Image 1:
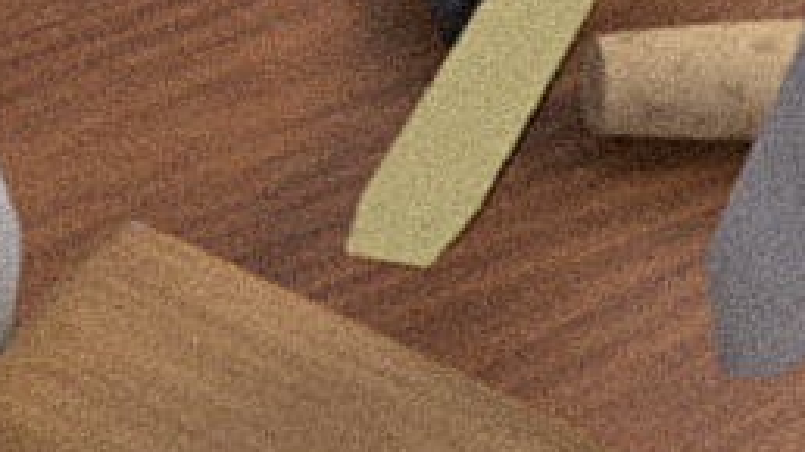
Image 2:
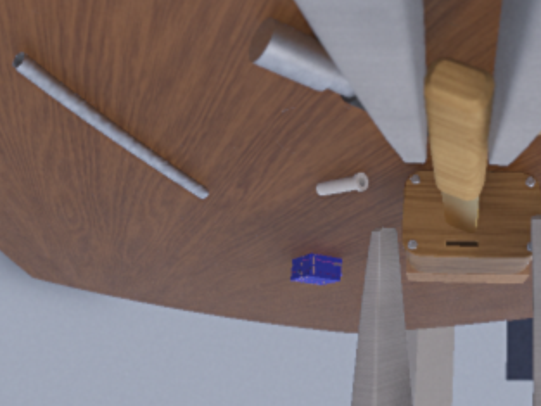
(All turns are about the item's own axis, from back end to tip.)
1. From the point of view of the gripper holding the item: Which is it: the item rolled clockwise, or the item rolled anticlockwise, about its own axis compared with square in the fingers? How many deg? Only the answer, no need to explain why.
Clockwise, 21 deg
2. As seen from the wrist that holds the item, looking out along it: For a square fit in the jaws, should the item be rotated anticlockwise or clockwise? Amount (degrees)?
Anticlockwise, 21 deg
